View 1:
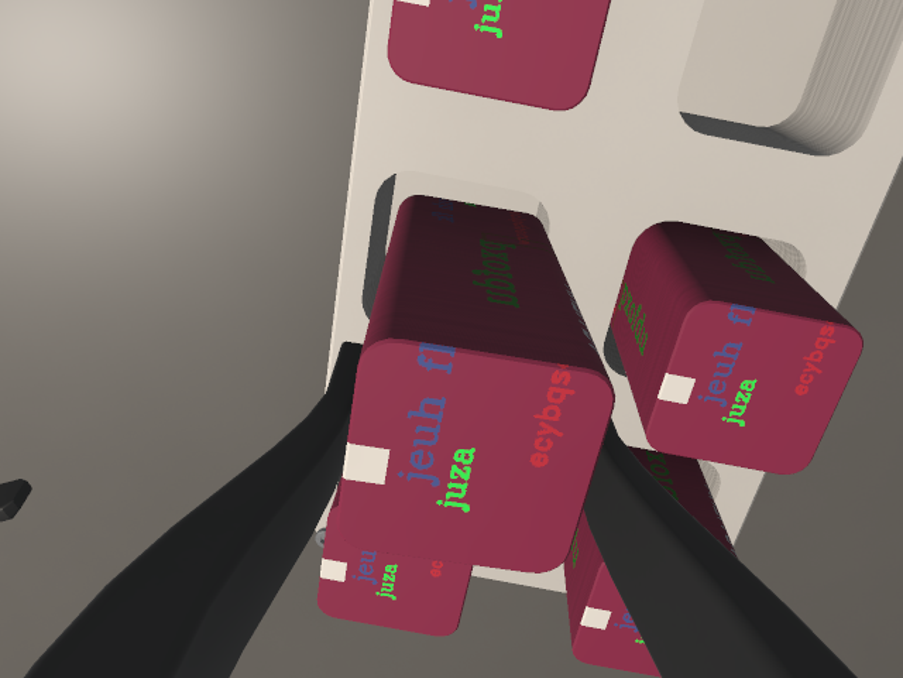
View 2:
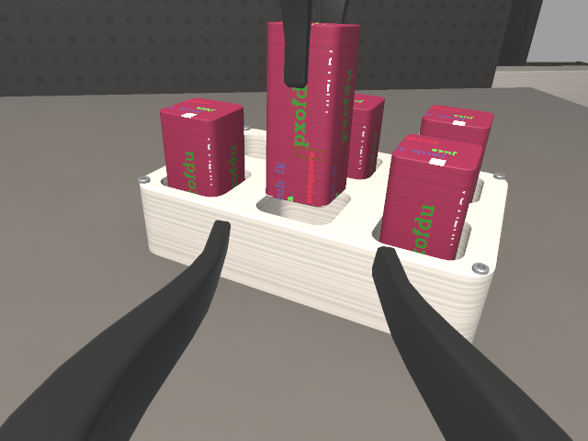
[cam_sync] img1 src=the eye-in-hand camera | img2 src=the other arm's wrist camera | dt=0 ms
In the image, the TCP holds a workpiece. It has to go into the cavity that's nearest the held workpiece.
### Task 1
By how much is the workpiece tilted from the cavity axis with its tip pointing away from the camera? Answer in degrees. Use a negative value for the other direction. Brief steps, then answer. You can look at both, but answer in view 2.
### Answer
If it were straight, the workpiece would be seen about 65° from end-on
It's seen about 69° from end-on
Its rear end leans 69 - 65 = 4° further from the camera, so its tip points nearer to the camera
Final answer: -4
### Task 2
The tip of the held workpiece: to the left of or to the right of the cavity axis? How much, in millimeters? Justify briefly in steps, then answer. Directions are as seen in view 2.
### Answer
Tip at [306, 191], cavity at [304, 201]
Gap along the axis ≈ 4.6 mm
Pushed straight in, it lands at [306, 199]
Its miss has a component of 1.5 px to the right
Scale that way ≈ 1.98 px/mm
Offset = 1.5 / 1.98 = 0.8 mm
Final answer: right, 0.8 mm
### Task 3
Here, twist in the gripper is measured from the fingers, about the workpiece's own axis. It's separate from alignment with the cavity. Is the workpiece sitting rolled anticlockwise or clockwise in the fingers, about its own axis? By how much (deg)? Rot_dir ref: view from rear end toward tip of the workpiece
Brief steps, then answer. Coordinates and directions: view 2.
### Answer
Across its tip, its midline runs from [278, 185] to [336, 197]
Square in the fingers, that would run from [278, 185] to [336, 197]
So it's rolled about 0°
Final answer: 0°
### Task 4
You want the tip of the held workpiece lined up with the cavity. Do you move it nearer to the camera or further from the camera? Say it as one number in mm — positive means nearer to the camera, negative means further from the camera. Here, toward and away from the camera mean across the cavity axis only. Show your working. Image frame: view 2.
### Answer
View 2: tip at [306, 191], cavity at [304, 201]
View 1: tip at [461, 273], cavity at [452, 265]
Let g be the gap along the axis, d the offset away from view 2's camera, and s the offset to the right in view 2
s ≈ 0.8 mm
In view 2 it looks 5.1 mm out along the axis: 0.89 g + 0.45 d = 5.1
In view 1 it looks 2.3 mm across the axis (right is positive): 0.92 d + 0.4 s = 2.3
Solving: g = 4.6 mm, d = 2.2 mm
Final answer: 2.2
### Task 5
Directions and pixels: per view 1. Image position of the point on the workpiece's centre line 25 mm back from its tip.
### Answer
[463, 315]
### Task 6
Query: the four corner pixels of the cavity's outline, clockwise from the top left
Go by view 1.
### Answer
[379, 164], [557, 198], [519, 357], [358, 327]
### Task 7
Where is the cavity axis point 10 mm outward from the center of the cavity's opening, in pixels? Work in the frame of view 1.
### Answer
[450, 280]
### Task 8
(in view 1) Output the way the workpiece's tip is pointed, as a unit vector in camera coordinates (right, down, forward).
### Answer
[0.00, -0.41, 0.91]
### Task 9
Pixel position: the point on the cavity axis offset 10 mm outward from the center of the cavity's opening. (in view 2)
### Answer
[305, 183]
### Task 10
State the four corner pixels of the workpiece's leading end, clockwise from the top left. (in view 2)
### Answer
[263, 195], [291, 176], [347, 187], [324, 208]
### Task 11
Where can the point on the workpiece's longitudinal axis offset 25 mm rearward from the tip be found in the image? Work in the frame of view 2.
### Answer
[309, 142]
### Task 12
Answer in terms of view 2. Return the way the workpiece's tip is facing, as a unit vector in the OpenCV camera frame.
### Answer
[-0.04, 0.90, 0.42]
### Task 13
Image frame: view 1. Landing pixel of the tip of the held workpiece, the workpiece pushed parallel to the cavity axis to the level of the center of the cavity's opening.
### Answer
[462, 266]
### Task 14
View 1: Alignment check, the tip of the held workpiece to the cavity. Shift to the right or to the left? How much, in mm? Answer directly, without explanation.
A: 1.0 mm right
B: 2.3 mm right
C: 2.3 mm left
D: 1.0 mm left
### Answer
C
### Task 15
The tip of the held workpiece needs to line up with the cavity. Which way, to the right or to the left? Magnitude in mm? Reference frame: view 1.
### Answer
left, 2.3 mm
